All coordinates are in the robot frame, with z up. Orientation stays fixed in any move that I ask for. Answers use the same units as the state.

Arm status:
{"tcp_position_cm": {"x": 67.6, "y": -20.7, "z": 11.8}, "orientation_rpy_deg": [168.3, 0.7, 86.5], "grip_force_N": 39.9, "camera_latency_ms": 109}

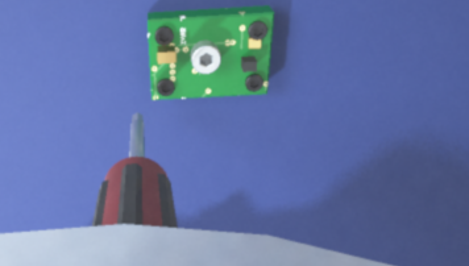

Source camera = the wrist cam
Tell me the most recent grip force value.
39.9 N
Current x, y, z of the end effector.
{"x": 67.6, "y": -20.7, "z": 11.8}
